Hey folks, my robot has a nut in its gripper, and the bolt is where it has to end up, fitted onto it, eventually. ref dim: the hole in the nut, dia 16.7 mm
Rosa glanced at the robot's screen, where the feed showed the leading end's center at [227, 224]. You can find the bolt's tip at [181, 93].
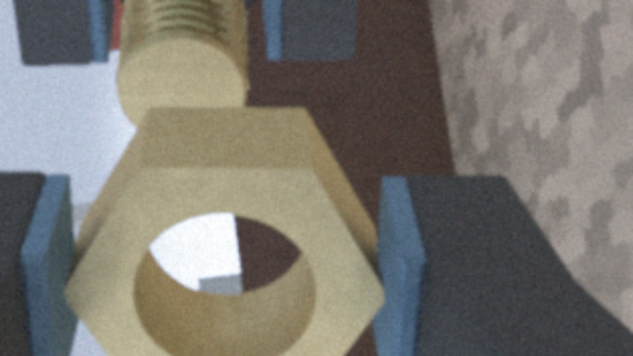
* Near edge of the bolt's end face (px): [181, 38]
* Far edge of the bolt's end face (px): [182, 144]
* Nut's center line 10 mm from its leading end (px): [225, 275]
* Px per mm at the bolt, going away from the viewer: 7.3
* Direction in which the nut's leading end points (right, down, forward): [0.00, -0.48, 0.88]
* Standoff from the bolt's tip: 25.2 mm
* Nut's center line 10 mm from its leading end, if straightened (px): [228, 289]
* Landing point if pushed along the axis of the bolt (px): [224, 92]
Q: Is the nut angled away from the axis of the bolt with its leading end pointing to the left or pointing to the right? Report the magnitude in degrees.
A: Right, 2°
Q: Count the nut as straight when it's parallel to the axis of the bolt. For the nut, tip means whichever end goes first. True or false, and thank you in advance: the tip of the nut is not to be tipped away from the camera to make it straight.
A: True
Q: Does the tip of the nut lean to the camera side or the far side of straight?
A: It leans to the far side, by 9°.
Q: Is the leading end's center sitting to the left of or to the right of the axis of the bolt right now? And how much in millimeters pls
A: Right, 5.0 mm
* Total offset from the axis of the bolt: 5.0 mm
